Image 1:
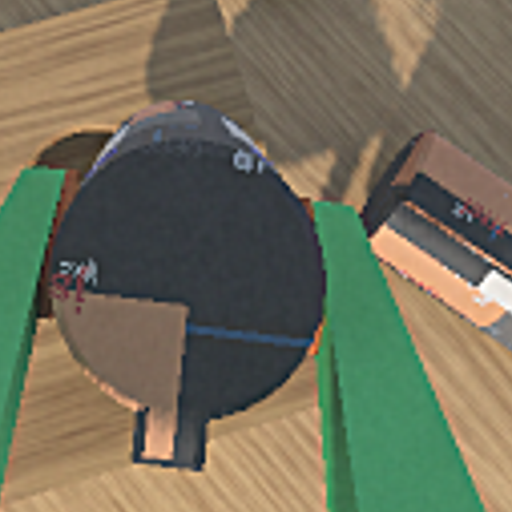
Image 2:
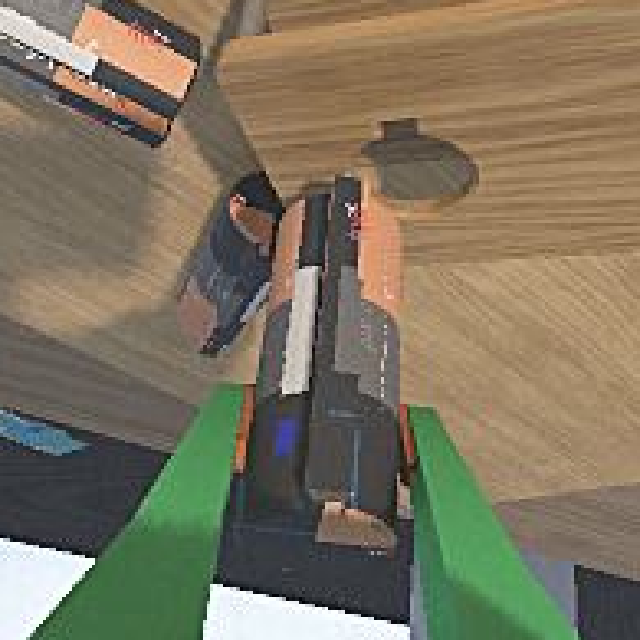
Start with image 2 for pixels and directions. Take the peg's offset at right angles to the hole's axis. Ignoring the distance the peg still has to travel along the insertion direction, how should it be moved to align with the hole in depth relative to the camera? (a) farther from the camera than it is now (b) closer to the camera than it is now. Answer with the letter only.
b

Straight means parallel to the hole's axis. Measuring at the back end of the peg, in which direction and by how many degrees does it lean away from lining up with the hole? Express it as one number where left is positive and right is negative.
-2°

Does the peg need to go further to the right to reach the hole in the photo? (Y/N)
Y

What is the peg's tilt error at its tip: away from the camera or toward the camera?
The tip is off by 9° away from the camera.

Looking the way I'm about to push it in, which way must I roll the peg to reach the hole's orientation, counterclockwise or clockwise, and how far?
Counterclockwise, 23°.

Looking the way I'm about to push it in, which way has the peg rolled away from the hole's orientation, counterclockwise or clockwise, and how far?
Clockwise, 23°.

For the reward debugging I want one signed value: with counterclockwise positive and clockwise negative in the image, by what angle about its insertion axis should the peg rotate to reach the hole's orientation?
23°
